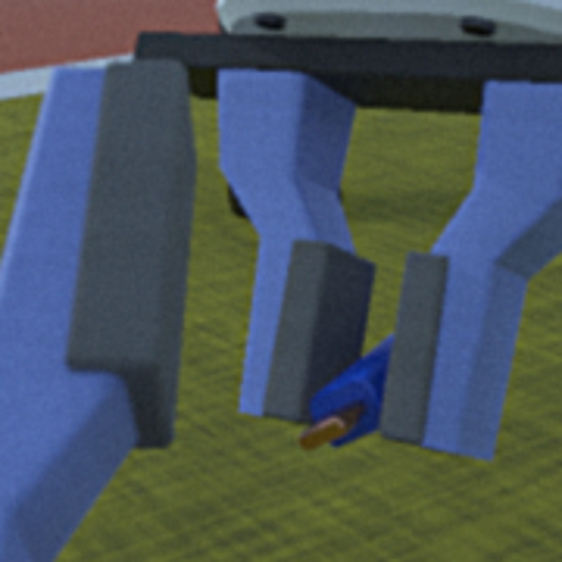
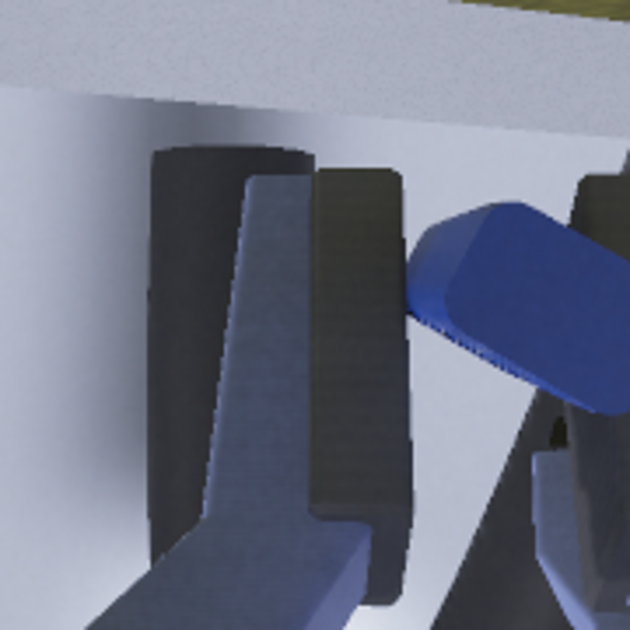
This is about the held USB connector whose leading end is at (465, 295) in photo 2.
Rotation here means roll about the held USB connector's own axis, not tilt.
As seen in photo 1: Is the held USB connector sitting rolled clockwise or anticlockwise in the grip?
anticlockwise
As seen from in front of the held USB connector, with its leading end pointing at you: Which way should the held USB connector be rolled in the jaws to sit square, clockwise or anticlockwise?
clockwise
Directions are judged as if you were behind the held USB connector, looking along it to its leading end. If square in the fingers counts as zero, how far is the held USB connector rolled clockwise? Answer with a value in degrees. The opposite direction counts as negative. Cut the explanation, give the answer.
29
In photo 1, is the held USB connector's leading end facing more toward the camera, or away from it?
toward
